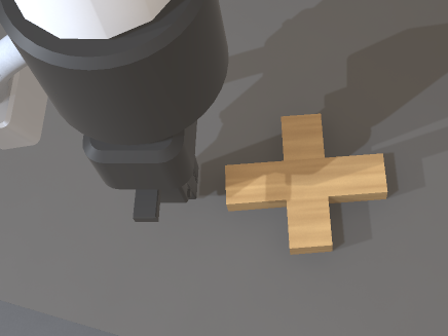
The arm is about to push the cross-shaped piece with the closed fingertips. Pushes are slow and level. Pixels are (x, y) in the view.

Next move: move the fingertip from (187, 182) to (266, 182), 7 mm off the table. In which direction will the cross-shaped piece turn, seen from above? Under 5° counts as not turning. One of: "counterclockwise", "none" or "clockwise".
none

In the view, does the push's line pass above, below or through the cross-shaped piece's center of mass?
Through it

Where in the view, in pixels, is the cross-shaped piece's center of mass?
(305, 182)

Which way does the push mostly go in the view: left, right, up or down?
right
